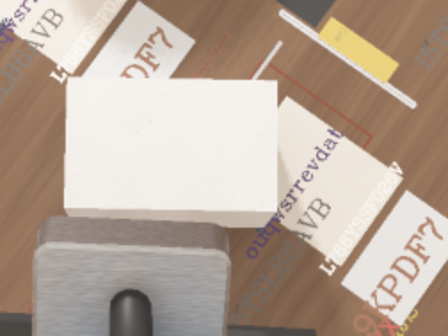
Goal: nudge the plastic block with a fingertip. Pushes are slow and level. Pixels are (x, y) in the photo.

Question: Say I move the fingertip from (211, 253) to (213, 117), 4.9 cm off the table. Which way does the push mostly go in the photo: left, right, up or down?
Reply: up

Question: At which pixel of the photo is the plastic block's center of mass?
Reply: (170, 156)

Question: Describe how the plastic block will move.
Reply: It slides, and turns counterclockwise by about 40° (seen from above).
